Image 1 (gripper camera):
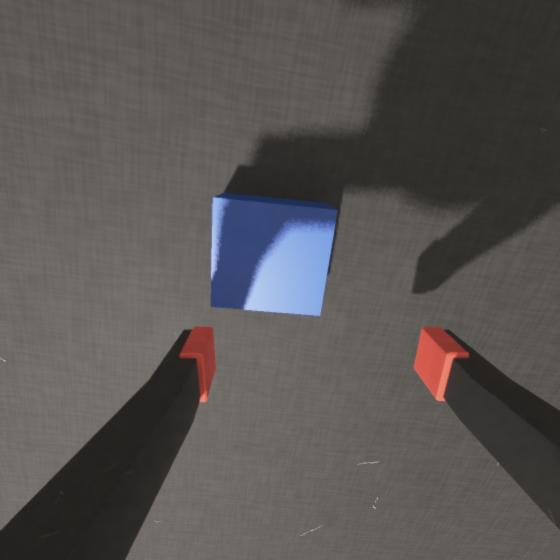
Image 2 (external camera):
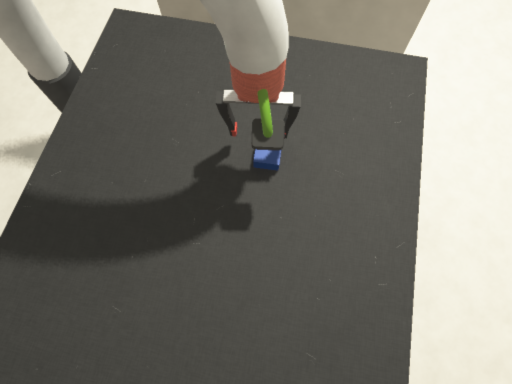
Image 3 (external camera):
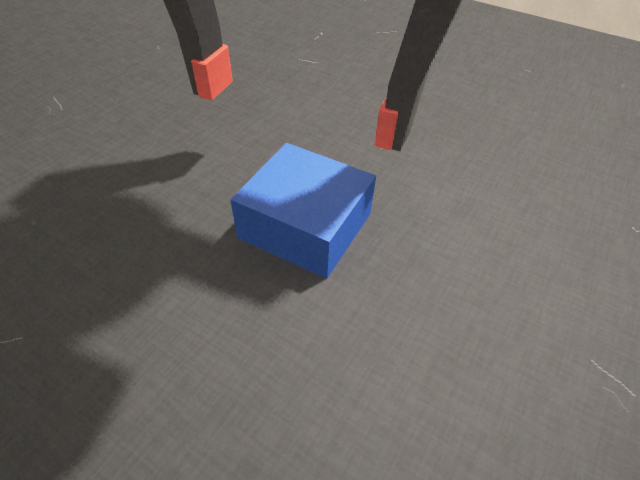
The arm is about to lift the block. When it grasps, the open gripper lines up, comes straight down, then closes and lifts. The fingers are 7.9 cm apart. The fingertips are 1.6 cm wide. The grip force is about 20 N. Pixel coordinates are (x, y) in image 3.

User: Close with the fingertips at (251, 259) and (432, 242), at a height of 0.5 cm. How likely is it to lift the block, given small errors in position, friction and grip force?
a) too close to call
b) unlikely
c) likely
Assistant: b
